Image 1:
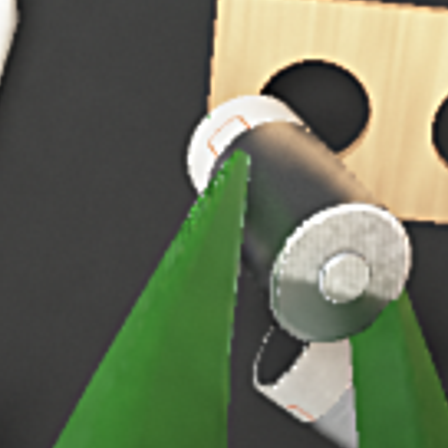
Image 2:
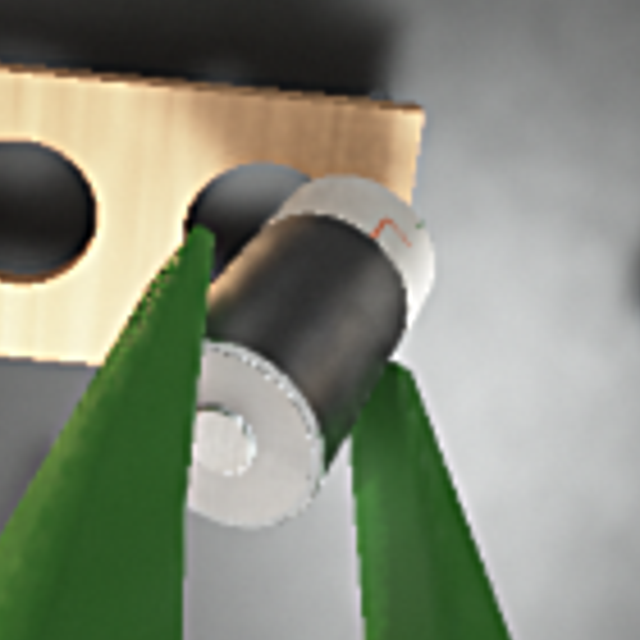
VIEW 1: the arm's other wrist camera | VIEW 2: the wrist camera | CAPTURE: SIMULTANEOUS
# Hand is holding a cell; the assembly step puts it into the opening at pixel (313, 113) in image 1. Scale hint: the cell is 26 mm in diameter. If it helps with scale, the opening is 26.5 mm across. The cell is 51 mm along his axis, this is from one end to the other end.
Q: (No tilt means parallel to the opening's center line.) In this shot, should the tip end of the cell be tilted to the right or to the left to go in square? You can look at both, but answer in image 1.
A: It should be tilted to the right.
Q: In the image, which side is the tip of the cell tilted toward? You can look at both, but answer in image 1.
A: Left
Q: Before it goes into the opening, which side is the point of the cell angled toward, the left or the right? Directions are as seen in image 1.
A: It's angled toward the left.
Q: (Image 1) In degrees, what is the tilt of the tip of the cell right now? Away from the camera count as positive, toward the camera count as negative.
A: +2°
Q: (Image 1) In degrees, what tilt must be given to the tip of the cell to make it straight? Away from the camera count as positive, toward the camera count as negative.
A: -2°
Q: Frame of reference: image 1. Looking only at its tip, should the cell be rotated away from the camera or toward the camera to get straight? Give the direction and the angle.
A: Toward the camera, 2°
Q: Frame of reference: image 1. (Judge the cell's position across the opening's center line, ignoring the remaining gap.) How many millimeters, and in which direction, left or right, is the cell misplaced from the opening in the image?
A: 14.5 mm, left
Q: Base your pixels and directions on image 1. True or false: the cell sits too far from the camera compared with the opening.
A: True
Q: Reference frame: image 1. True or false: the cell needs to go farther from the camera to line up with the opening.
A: False
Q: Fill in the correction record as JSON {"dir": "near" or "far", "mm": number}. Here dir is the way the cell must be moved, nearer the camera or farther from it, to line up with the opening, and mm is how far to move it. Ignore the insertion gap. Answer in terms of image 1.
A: {"dir": "near", "mm": 4.0}
